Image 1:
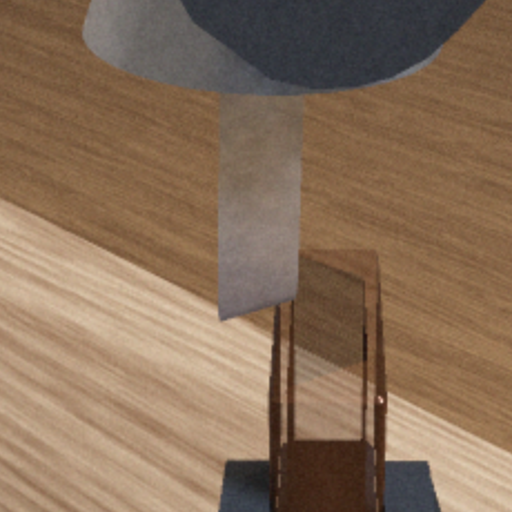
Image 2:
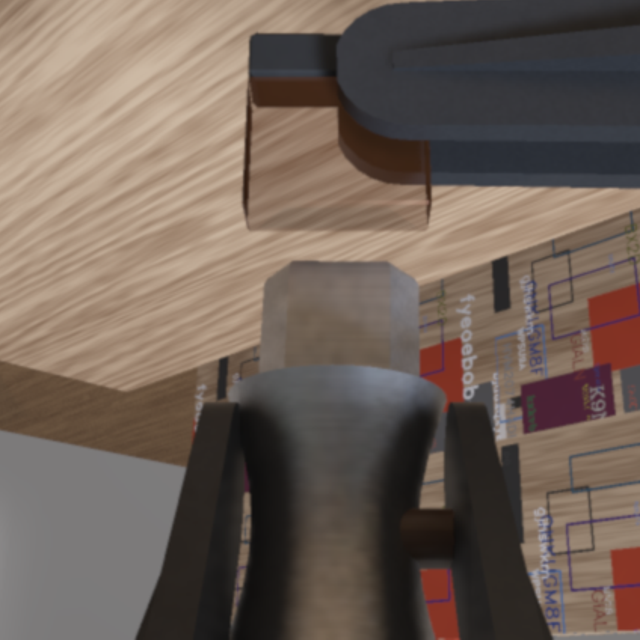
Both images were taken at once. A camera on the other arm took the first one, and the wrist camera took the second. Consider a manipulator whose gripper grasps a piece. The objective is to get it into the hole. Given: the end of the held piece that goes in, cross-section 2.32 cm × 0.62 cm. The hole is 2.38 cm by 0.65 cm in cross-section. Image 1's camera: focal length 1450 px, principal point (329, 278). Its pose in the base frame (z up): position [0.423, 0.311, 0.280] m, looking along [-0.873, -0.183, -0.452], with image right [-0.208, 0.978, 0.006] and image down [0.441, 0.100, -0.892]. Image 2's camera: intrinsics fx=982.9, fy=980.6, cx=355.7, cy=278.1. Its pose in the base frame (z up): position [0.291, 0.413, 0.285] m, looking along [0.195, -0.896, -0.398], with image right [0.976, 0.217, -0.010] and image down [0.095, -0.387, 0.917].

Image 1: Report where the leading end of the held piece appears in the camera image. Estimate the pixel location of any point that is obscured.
(259, 261)

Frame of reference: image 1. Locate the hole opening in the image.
(328, 315)

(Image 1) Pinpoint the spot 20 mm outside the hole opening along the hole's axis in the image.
(329, 98)

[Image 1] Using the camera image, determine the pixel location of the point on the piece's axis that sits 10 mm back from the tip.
(261, 150)

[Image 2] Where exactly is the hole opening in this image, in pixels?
(337, 218)

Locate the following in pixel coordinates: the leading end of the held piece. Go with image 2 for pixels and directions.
(340, 269)

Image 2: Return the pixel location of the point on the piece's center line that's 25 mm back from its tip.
(336, 434)

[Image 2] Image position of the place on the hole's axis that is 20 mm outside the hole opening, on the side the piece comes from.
(336, 349)

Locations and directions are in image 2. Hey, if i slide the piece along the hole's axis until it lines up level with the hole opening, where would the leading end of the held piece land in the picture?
(340, 236)

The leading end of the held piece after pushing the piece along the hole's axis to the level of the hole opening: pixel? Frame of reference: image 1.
(260, 318)

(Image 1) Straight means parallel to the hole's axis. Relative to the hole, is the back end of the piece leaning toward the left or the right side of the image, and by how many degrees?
Toward the right side, 2 degrees

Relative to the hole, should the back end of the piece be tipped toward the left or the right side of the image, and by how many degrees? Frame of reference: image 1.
Toward the left side, 2 degrees

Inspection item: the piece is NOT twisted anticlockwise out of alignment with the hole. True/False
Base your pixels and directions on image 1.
False

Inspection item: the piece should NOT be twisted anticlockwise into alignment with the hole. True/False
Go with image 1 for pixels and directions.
True

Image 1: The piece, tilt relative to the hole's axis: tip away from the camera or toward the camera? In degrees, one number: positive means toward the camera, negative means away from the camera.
+1
